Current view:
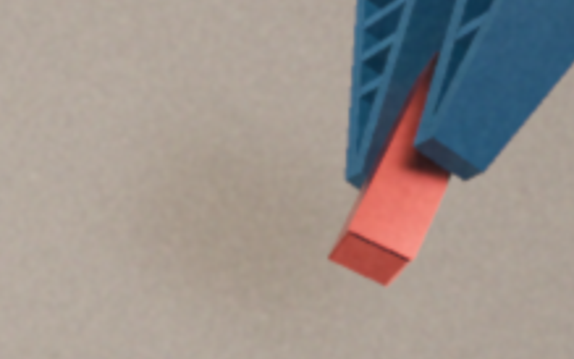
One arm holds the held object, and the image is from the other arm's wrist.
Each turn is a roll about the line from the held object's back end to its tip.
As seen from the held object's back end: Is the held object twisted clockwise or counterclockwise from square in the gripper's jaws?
clockwise
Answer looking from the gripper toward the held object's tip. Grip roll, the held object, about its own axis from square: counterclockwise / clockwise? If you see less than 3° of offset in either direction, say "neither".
clockwise
